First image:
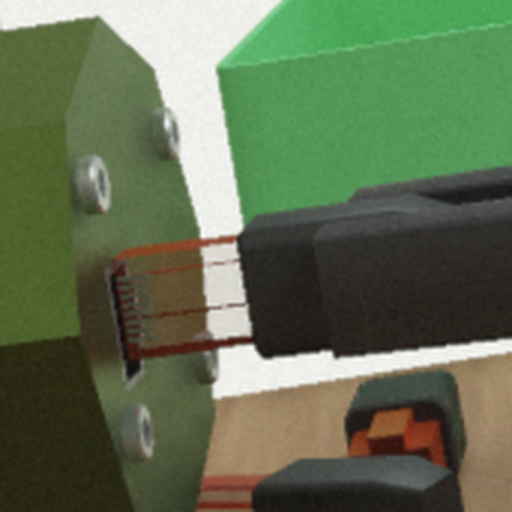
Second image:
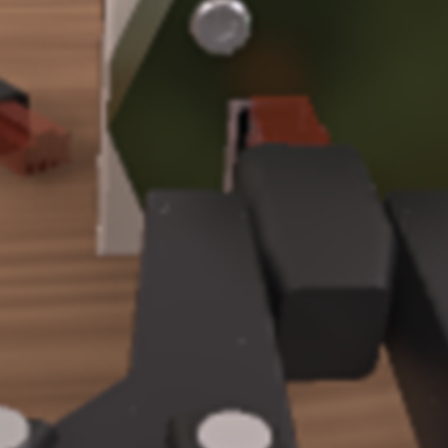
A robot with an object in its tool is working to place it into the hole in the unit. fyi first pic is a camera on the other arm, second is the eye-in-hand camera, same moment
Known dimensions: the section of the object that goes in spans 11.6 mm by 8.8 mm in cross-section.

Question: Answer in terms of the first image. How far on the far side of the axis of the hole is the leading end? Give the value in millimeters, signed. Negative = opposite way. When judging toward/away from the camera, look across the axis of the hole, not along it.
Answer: 1
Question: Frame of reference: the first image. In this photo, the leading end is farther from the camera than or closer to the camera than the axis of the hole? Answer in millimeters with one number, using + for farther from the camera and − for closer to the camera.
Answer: 1
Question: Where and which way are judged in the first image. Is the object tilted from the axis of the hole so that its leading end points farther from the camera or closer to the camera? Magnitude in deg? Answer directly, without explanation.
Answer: 0.0°
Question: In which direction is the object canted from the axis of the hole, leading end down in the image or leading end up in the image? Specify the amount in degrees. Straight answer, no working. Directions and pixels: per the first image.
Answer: 0.0°
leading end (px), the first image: (125, 304)
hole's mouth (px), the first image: (125, 322)
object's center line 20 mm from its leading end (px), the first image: (299, 281)
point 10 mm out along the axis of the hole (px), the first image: (211, 311)
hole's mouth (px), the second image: (264, 153)
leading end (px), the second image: (275, 140)
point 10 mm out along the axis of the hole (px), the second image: (275, 194)
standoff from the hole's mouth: 0 mm
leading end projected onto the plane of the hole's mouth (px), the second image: (275, 139)
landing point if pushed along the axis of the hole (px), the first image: (124, 304)
